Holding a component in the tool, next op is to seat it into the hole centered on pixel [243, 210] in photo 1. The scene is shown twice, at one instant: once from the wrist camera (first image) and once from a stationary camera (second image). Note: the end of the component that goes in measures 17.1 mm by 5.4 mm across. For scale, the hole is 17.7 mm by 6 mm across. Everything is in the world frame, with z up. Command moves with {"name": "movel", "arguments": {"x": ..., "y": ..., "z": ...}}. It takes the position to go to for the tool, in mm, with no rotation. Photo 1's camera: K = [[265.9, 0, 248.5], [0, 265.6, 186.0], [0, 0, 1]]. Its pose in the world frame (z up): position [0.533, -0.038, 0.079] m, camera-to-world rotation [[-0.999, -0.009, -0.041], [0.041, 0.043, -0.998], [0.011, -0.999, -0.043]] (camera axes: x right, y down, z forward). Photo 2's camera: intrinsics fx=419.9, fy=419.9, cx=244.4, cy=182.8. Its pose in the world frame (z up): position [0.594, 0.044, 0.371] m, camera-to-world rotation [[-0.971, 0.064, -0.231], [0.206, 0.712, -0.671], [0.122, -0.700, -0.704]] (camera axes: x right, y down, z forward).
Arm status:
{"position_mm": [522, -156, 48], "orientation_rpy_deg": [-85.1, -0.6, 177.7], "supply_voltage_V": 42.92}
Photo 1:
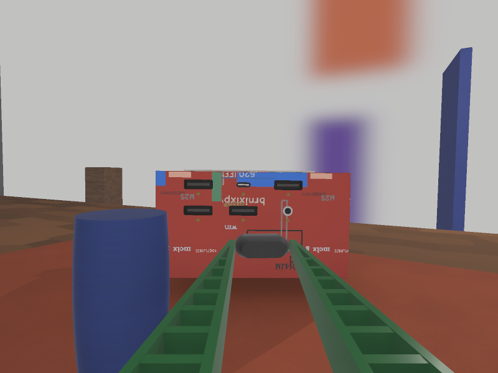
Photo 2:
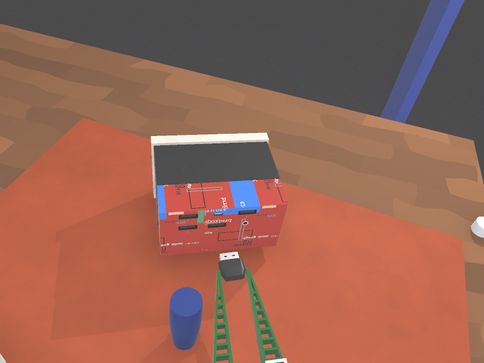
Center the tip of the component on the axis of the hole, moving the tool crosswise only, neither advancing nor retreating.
{"name": "movel", "arguments": {"x": 530, "y": -156, "z": 60}}
